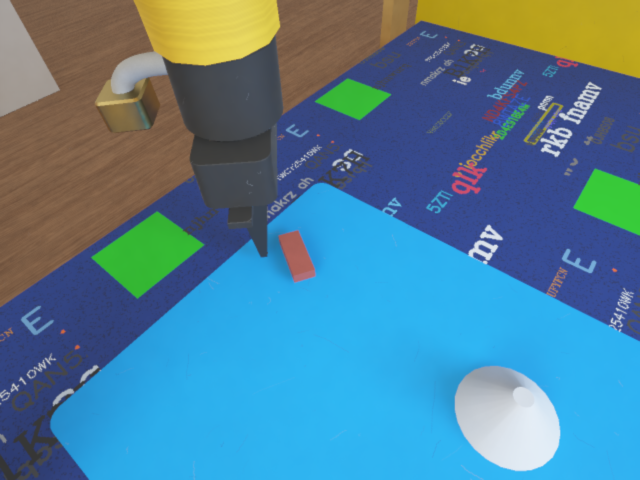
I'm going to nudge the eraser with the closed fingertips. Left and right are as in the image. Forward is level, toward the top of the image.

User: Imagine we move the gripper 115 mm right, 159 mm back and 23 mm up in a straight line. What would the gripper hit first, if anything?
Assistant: Nothing
